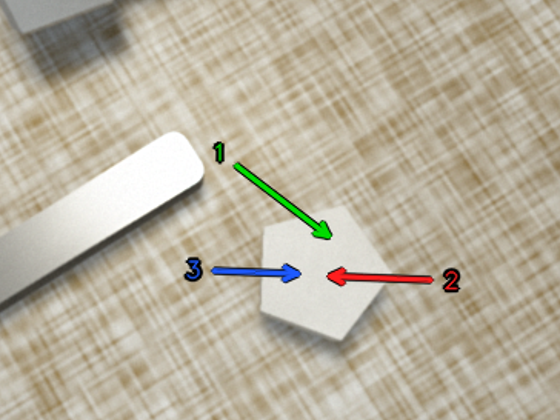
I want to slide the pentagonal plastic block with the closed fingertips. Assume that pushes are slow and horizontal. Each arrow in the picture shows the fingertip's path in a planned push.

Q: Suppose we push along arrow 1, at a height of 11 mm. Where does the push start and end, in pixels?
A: From (236, 165) to (328, 235)

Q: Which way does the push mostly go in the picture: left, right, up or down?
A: right

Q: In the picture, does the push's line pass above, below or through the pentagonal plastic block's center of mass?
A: Above it

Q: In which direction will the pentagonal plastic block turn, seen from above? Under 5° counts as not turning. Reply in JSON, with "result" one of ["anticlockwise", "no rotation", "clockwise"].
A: {"result": "clockwise"}
